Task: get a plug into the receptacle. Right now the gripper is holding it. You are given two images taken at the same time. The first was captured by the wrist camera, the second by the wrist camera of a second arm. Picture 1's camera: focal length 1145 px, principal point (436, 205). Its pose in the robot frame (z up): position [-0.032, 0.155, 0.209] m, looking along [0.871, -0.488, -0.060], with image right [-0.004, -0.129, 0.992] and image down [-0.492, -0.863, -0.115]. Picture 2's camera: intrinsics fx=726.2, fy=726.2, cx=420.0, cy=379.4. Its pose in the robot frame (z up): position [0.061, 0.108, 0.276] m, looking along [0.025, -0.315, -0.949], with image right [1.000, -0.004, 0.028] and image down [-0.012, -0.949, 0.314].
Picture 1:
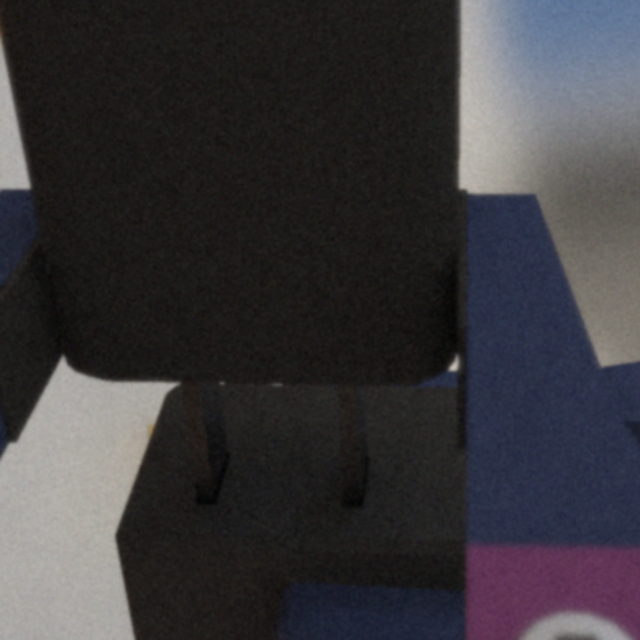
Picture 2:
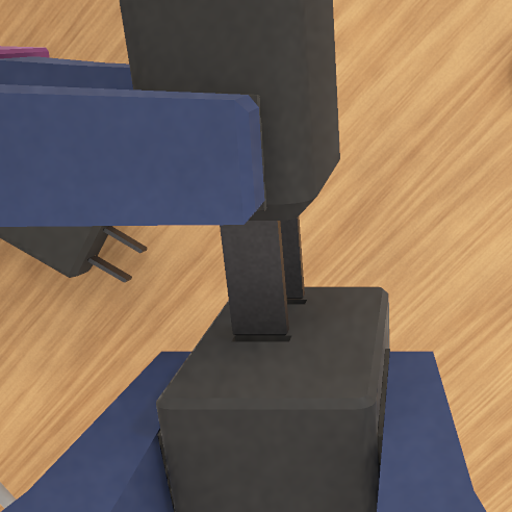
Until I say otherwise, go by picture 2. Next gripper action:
It's lined up and straight, so slide it straight in.
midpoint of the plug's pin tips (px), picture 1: (284, 474)
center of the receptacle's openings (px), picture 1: (284, 479)
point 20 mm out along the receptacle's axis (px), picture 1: (267, 291)
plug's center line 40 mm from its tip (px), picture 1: (246, 51)
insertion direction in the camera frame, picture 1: [0.00, 0.87, 0.49]
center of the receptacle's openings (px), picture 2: (271, 319)
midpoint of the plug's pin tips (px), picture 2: (271, 315)
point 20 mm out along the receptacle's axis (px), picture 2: (256, 153)
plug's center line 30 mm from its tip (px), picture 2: (246, 51)
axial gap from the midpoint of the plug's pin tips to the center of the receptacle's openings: 1 mm
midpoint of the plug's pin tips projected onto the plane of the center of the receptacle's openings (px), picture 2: (271, 319)
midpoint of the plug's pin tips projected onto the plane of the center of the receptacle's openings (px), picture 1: (284, 479)
